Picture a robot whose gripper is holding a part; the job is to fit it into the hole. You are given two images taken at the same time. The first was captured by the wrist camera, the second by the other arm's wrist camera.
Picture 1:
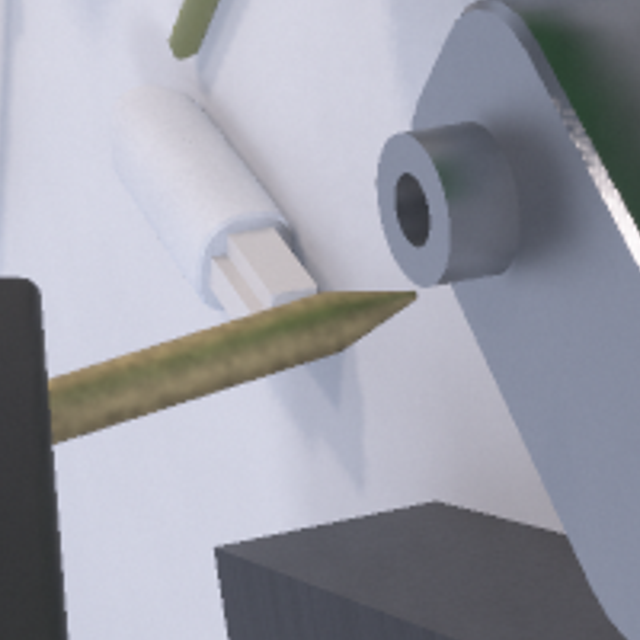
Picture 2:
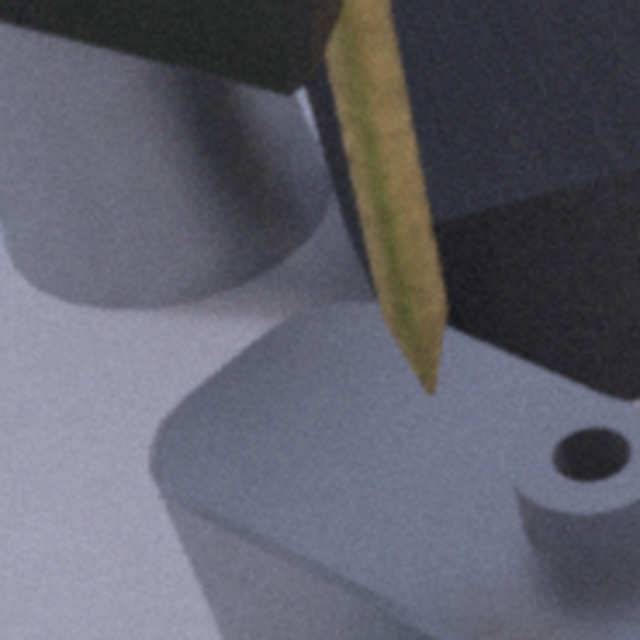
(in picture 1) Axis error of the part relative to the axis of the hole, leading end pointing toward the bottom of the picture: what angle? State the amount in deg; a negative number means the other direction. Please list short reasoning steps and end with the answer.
Leading end at (415, 294)
20 mm back along its center line: (194, 366)
If it were straight, that would be at (192, 335)
The difference has a component of 30.7 px toward the bottom of the picture
At about 12.43 px/mm, that's 30.7 / 12.43 = 2.5 mm
Its rear end leans asin(2.5 / 20) = 7° that way, so its leading end points toward the top of the picture
Final answer: -7
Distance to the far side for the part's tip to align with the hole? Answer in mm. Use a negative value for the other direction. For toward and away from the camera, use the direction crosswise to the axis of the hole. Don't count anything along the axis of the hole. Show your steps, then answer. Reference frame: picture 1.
Picture 1: leading end at (415, 294), hole at (412, 210)
Picture 2: leading end at (431, 393), hole at (591, 454)
Let g be the gap along the axis, d the offset away from picture 1's camera, and s the offset downward in picture 1
s ≈ 7.2 mm
In picture 1 it looks 1.0 mm out along the axis: 0.9 g + 0.43 d - 0.01 s = 1.0
In picture 2 it looks -11.9 mm across the axis (right is positive): 0.96 d - 0.27 s = -11.9
Solving: g = 6.1 mm, d = -10.4 mm
Final answer: 10.4
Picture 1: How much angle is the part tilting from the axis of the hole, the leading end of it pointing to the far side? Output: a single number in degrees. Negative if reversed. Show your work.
If it were straight, the part would be seen about 65° from end-on
It's seen about 70° from end-on
Its rear end leans 70 - 65 = 5° to the far side, so its leading end points to the near side
Final answer: -5
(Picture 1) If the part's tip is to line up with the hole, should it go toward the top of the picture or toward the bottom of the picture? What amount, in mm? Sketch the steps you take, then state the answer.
Leading end at (415, 294), hole at (412, 210)
Gap along the axis ≈ 6.1 mm
Pushed straight in, it lands at (481, 282)
Its miss has a component of 83.6 px toward the bottom of the picture
Scale that way ≈ 11.69 px/mm
Offset = 83.6 / 11.69 = 7.2 mm
Final answer: 7.2 mm up
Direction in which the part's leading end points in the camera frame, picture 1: [0.95, -0.27, 0.18]
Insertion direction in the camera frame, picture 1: [0.96, -0.14, 0.25]
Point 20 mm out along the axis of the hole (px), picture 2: (554, 265)
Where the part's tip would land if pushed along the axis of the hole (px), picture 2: (445, 446)
